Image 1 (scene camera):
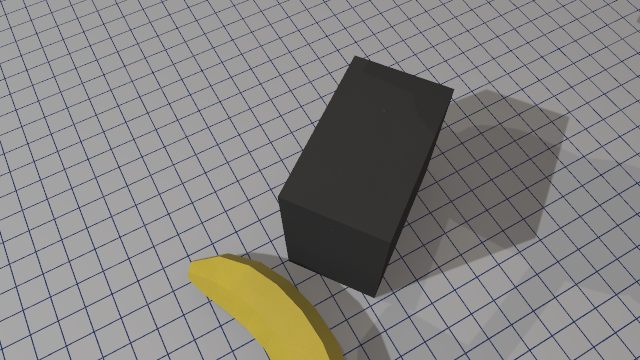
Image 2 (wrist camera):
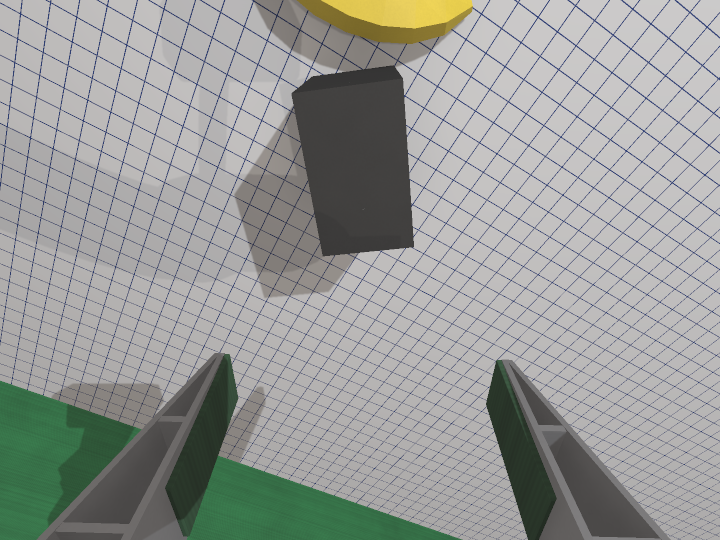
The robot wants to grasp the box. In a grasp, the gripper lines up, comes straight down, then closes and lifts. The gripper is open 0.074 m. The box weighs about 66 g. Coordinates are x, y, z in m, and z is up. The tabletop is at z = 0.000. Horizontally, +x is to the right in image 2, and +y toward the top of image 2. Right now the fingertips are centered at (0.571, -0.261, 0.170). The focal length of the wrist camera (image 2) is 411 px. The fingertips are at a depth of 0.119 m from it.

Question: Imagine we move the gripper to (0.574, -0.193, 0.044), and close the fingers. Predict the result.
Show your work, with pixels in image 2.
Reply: Open fingertips: (295, 77) and (452, 80)
Their height above the table: 0.044 m
Way in: clear.
The fingers overlap it by 0.029 m from their tips.
Width at the pads: 0.046 m
Once gripped, the pads press on it head-on.
Weight: about 66 g
Center of mass: (359, 156), 0.037 m horizontally from the middle of where it's gripped
The pads can hold that.
Answer: It's held firmly, and lifts cleanly.
